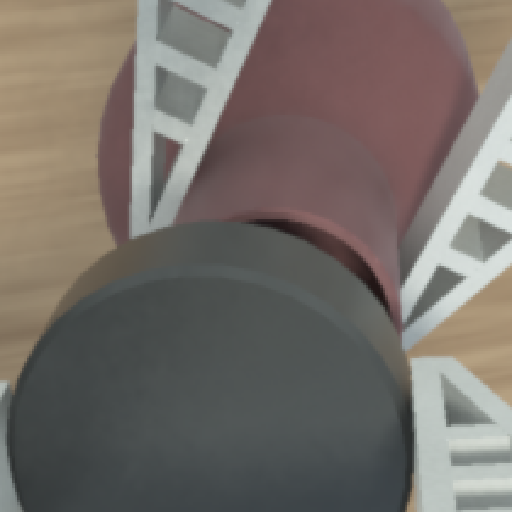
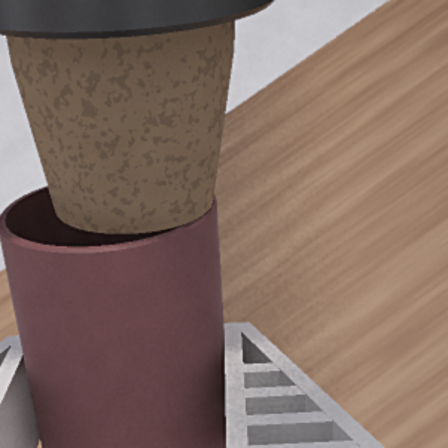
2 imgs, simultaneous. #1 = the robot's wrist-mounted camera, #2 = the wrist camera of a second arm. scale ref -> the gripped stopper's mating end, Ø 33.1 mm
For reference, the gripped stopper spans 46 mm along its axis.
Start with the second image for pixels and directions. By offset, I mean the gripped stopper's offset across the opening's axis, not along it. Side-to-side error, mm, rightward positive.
4.6 mm

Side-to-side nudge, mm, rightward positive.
-4.6 mm

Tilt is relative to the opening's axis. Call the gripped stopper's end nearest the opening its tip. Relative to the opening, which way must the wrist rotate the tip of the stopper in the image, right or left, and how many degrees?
Right, 1.9 degrees

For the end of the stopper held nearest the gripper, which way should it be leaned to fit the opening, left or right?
left

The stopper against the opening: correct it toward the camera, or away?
away

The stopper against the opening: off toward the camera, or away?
toward the camera
